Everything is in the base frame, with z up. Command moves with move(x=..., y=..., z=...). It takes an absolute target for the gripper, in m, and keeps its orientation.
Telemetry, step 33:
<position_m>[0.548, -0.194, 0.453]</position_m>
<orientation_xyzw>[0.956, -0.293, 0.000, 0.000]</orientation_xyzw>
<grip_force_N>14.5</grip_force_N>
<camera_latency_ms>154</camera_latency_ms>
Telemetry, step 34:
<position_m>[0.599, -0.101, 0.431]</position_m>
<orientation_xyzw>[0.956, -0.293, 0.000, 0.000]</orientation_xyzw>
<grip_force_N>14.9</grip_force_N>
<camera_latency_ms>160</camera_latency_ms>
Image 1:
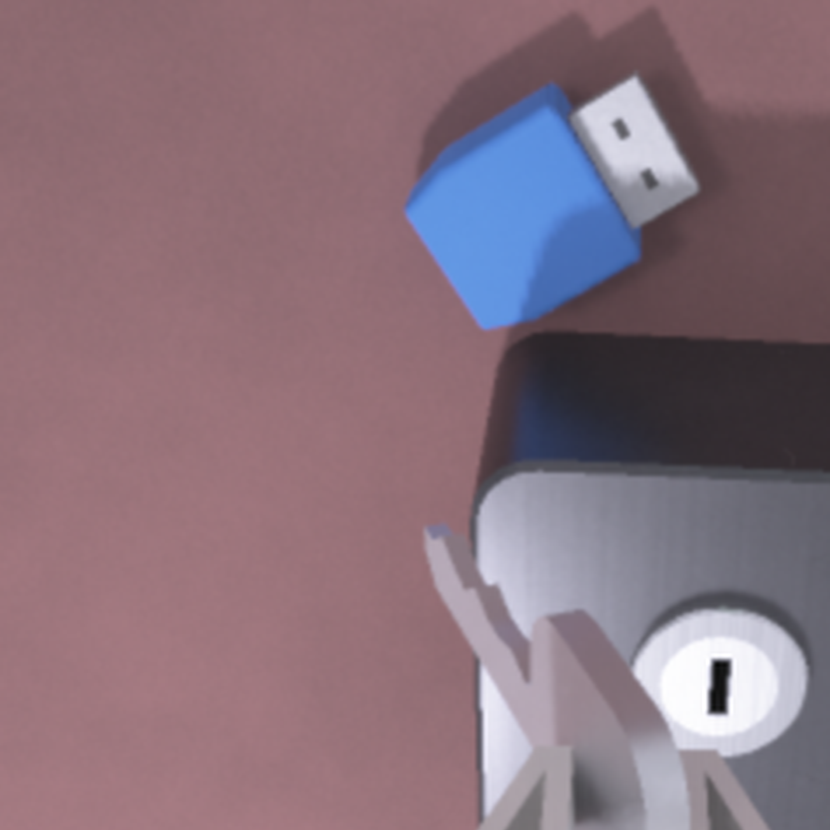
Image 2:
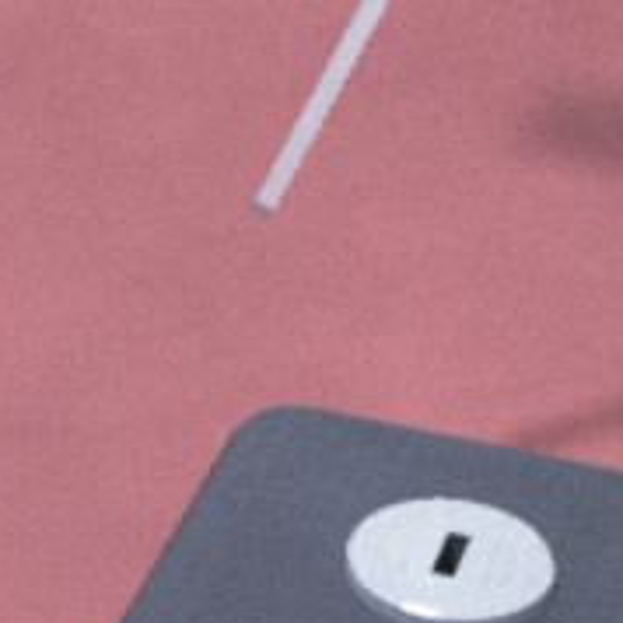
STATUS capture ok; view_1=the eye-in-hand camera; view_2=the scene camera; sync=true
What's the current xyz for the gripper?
[0.599, -0.101, 0.431]
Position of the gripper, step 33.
[0.548, -0.194, 0.453]
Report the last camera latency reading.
160 ms
